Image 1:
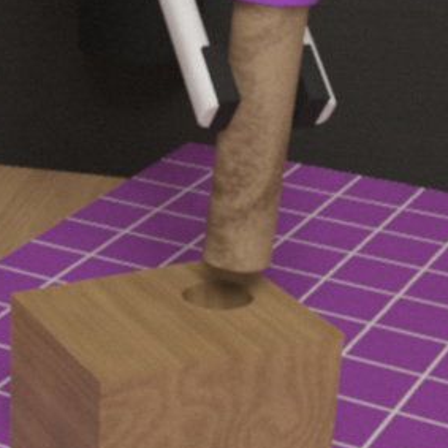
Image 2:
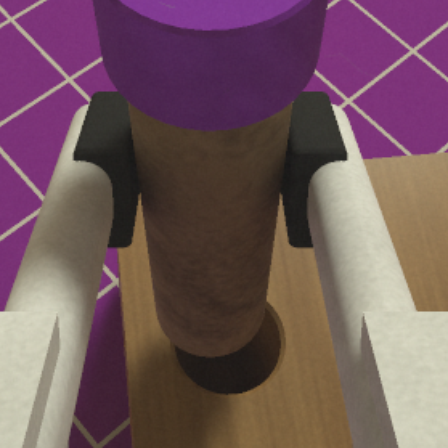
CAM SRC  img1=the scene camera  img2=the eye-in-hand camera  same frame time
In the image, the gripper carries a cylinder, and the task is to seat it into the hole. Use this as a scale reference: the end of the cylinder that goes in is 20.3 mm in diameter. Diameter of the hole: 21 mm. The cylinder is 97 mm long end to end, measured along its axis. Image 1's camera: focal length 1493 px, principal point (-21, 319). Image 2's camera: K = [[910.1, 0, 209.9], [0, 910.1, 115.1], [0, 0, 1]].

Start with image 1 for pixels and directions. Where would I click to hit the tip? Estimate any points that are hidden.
(235, 263)

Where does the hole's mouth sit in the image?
(217, 294)

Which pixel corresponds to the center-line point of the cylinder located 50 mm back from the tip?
(257, 102)

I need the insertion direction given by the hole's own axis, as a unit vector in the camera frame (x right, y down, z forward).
[0.00, 0.90, 0.43]

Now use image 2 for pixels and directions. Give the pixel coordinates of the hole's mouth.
(228, 339)

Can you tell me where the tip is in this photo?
(210, 307)

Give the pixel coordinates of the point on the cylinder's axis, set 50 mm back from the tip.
(210, 174)

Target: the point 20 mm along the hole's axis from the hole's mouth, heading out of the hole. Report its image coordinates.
(236, 301)

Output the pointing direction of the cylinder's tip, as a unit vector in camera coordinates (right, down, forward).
[0.00, 0.55, 0.83]

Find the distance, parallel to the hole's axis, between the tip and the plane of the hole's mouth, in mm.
11 mm

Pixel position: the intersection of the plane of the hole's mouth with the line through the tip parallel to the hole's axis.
(207, 327)

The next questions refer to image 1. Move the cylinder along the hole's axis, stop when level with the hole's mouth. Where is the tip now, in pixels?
(233, 295)

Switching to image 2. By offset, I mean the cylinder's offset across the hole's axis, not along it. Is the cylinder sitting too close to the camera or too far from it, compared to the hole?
Too far

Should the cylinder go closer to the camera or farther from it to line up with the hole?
Closer

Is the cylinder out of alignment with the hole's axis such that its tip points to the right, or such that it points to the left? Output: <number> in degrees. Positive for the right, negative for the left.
3

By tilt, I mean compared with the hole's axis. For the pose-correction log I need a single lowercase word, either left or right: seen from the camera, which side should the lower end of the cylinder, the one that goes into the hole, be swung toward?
left
